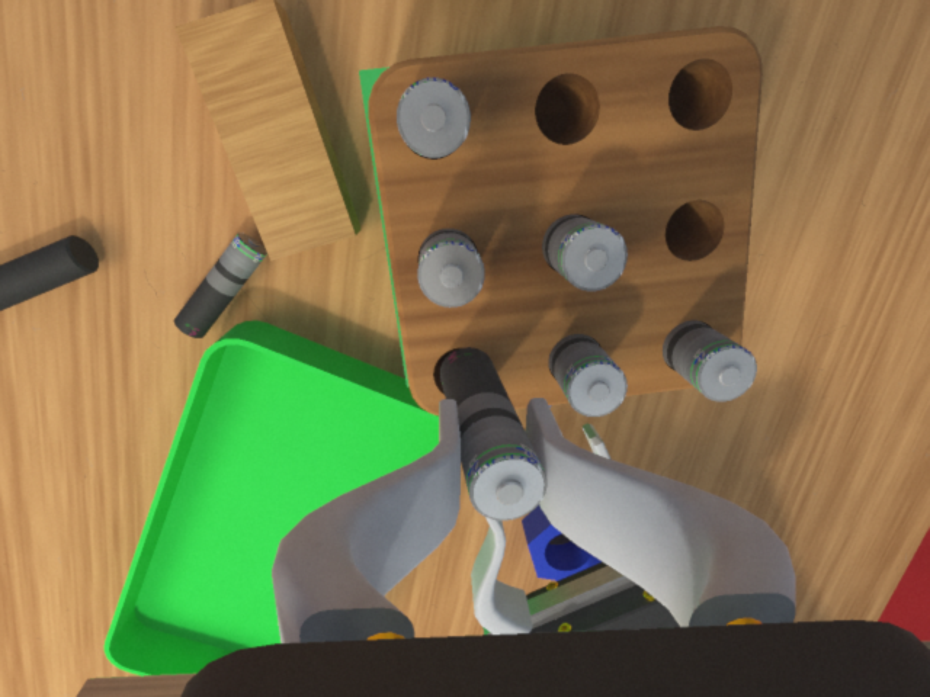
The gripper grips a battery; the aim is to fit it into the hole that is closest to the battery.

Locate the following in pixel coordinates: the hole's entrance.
(461, 374)
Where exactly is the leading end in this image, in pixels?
(466, 371)
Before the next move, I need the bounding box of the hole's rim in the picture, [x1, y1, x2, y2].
[433, 347, 489, 399]
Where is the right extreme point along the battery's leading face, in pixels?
(493, 366)
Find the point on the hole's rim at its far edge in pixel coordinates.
(465, 399)
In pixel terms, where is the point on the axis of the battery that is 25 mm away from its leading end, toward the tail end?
(483, 419)
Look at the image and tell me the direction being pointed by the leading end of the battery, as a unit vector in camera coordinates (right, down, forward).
[-0.14, -0.38, 0.91]
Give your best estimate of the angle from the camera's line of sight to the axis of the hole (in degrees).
22.4
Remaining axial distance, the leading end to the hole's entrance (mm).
0.8 mm
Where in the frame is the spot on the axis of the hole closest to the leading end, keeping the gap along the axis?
(461, 375)
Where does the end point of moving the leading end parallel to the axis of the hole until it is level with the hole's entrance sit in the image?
(466, 370)
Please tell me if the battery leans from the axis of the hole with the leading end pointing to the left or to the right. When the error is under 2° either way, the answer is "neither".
Left
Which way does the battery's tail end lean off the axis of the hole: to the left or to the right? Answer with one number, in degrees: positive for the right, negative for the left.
4.3
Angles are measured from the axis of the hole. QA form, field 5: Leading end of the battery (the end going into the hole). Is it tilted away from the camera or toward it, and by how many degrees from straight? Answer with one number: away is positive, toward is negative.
-4.0°
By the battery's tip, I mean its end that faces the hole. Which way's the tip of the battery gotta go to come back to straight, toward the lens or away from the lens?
Away
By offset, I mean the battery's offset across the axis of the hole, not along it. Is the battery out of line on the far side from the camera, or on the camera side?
On the camera side, 0.8 mm.
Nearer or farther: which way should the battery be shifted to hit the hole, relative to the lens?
Farther
